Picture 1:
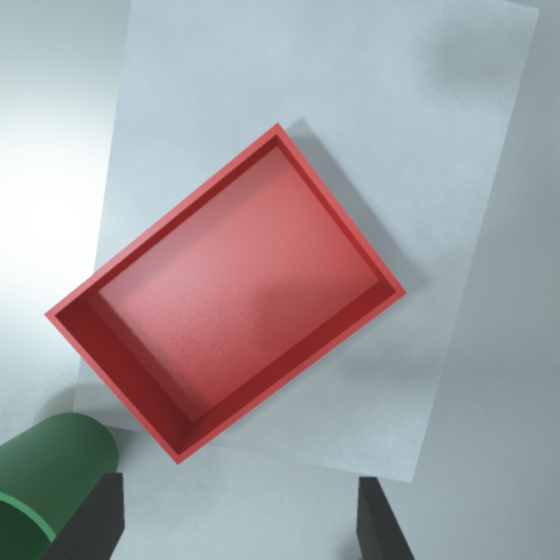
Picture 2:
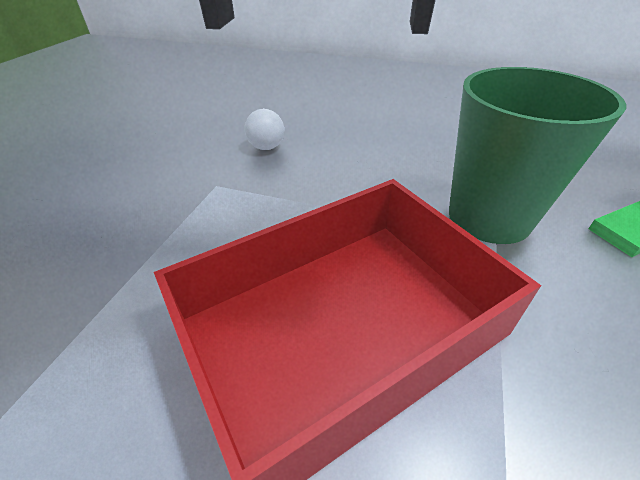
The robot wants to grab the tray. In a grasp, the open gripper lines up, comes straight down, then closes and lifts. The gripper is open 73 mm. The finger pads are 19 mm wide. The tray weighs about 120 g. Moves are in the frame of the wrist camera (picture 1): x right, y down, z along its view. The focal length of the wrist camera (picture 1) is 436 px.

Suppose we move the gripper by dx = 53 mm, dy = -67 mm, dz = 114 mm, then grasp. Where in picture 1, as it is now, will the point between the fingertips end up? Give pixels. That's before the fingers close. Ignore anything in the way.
[351, 285]

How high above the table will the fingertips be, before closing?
22 mm

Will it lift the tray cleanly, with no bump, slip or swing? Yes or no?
Yes
